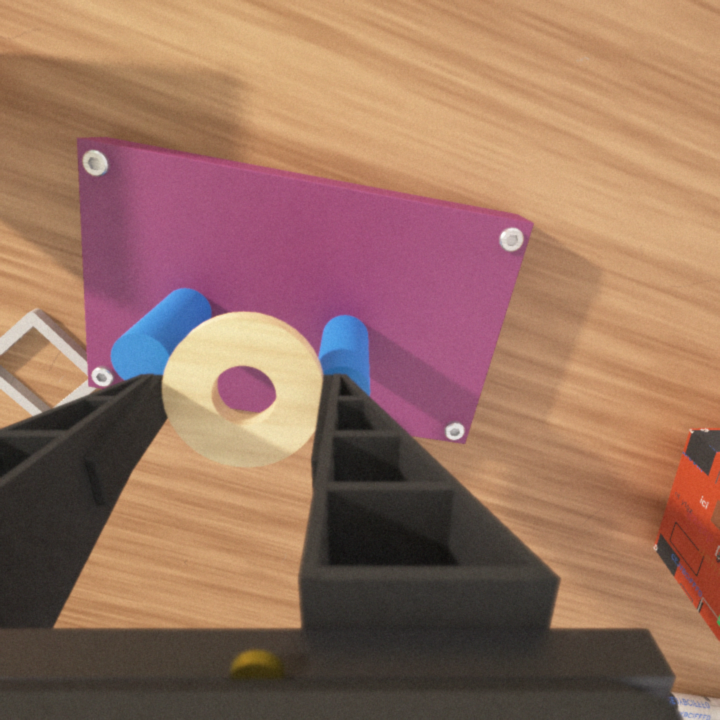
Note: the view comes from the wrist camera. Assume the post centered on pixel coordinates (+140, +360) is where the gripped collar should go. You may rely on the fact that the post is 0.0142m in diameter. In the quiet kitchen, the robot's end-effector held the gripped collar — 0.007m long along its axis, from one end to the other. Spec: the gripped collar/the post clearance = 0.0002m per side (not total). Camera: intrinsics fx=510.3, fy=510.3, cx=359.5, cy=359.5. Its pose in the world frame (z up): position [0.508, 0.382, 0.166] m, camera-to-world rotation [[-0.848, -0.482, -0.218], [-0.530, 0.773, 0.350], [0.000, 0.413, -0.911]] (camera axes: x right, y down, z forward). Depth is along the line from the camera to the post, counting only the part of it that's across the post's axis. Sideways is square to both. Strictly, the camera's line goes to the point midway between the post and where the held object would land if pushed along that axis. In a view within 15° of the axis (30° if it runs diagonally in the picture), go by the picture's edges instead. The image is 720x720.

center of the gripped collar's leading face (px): (248, 386)
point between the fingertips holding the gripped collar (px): (245, 394)
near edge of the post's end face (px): (154, 338)
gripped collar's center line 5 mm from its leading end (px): (245, 393)
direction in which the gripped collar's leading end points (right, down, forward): [-0.06, -0.30, 0.95]
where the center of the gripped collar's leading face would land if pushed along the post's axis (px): (250, 381)

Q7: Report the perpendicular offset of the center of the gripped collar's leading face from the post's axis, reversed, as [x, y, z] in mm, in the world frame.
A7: [24.8, 9.0, 0.0]

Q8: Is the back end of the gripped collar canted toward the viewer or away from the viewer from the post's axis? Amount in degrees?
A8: toward, 8°

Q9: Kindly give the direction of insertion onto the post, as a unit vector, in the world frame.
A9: [0.00, 0.00, -1.00]

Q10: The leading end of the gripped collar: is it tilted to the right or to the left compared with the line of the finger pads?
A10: left

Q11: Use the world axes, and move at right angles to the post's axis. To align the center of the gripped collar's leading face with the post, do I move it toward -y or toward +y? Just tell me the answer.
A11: +y
